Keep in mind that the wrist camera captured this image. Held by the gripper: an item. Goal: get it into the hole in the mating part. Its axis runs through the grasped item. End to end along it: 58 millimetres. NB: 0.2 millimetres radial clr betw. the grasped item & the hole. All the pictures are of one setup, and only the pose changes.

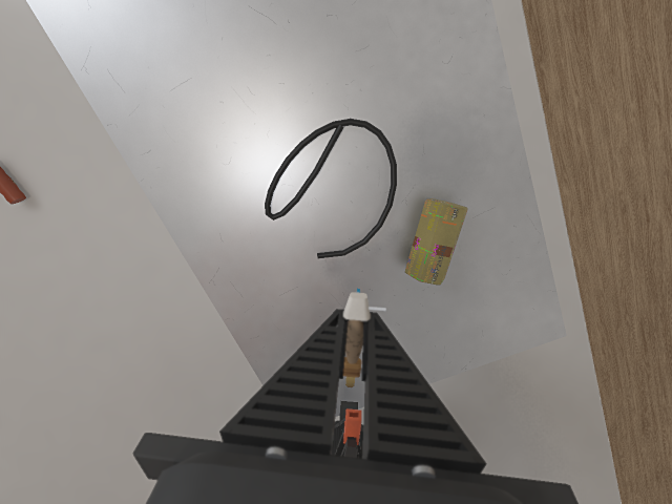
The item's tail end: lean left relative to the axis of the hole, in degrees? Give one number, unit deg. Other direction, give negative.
0.0
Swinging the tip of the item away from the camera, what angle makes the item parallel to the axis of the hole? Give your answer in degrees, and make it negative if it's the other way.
0.0
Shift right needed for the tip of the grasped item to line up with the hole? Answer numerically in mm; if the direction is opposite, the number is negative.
3.6
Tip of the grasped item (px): x=349, y=386
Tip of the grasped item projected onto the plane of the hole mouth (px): x=347, y=409

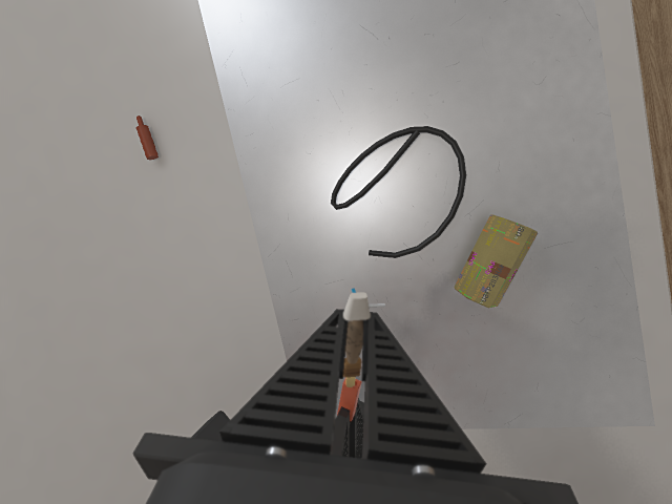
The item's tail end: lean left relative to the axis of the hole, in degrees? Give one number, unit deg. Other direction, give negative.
3.5
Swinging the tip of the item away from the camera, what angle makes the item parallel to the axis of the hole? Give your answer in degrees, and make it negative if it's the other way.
-7.5
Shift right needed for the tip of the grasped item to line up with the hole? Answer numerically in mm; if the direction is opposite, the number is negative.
0.8
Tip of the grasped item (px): x=349, y=386
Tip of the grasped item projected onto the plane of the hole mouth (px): x=349, y=387
